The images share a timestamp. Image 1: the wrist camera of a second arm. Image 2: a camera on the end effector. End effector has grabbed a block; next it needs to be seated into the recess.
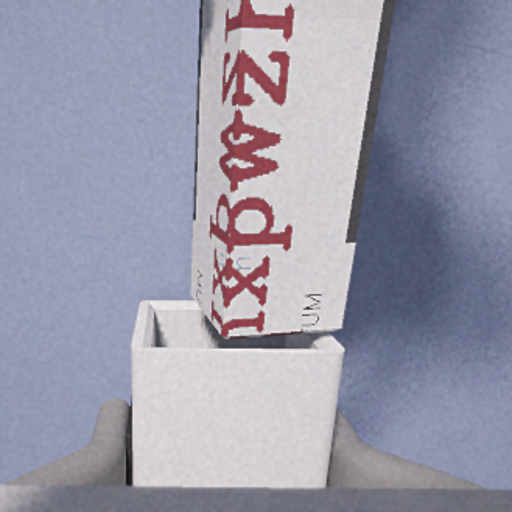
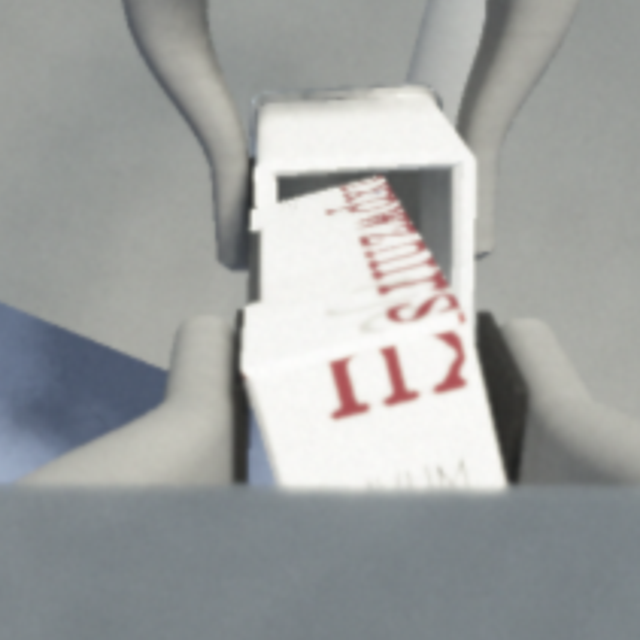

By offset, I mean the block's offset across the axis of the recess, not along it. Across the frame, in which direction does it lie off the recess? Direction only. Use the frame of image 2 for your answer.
left
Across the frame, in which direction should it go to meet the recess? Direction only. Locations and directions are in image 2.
right
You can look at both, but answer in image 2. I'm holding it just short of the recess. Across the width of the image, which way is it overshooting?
To the left.
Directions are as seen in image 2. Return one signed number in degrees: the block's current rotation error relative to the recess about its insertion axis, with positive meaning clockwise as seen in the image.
-12.2
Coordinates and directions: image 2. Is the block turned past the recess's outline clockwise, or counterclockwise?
counterclockwise
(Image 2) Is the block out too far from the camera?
No
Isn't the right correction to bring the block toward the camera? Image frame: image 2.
No
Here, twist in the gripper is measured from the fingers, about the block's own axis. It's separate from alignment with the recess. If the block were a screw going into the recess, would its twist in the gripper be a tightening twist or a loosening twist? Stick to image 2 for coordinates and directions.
It would be a loosening twist of 15.8 degrees.
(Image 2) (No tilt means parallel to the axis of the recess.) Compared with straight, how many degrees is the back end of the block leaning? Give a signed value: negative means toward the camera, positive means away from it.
-5.8°
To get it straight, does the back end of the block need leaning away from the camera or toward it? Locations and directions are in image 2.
Away from the camera
